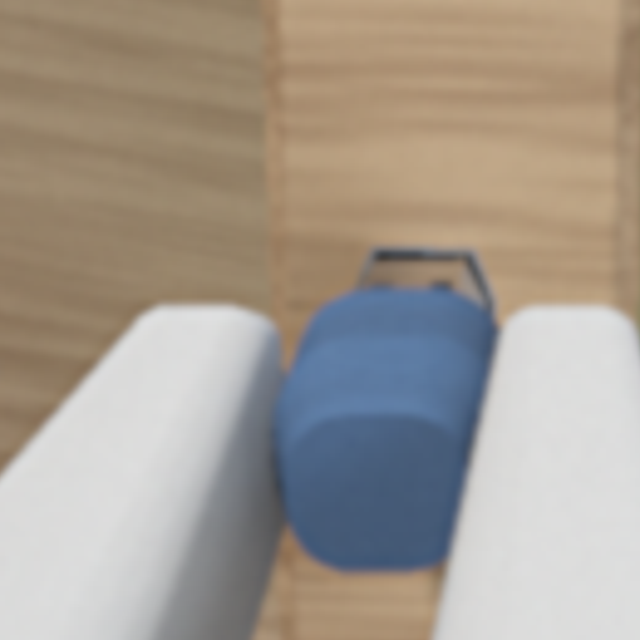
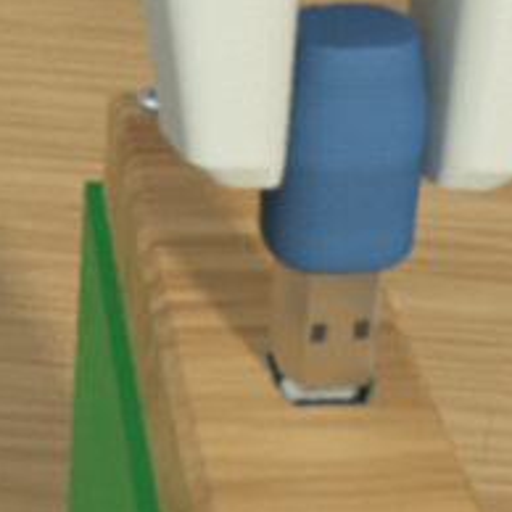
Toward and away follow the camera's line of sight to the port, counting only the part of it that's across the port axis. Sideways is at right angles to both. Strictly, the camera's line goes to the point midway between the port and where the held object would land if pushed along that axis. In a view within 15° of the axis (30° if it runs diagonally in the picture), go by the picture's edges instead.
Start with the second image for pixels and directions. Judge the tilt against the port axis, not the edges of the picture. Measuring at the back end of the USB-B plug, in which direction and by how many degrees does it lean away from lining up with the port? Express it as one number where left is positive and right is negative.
+3°
